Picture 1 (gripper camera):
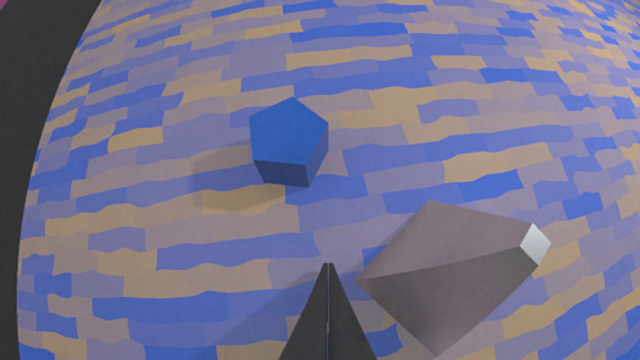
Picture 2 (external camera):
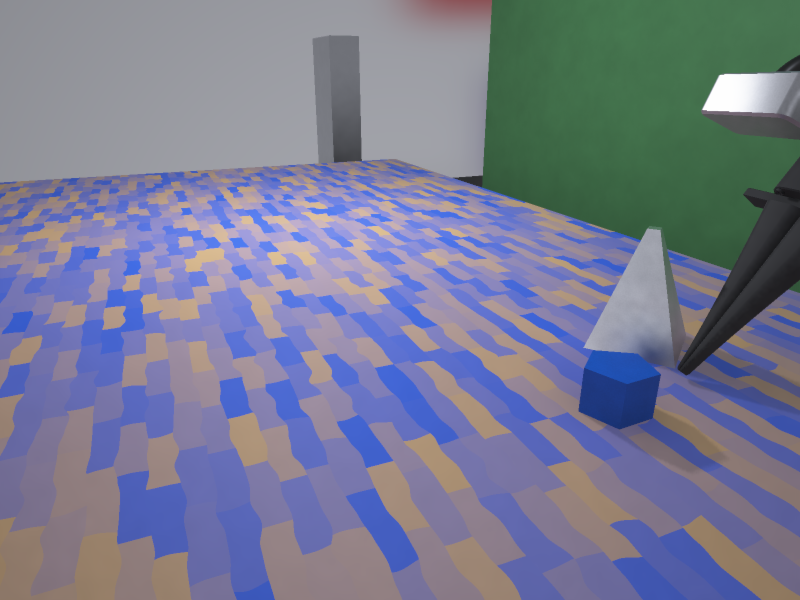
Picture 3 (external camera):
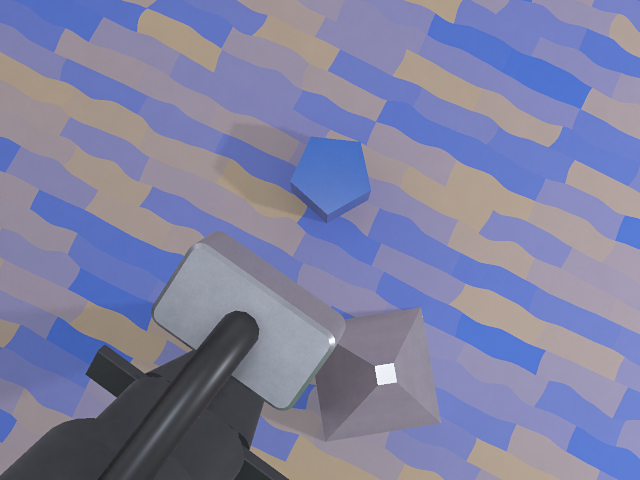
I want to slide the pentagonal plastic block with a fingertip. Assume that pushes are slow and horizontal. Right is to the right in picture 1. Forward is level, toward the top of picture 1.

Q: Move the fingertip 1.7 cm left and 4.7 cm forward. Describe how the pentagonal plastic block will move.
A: It slides along with almost no turn.

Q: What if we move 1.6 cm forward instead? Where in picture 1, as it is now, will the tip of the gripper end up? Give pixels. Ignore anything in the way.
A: (327, 234)

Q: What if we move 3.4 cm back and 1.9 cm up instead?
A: (328, 344)
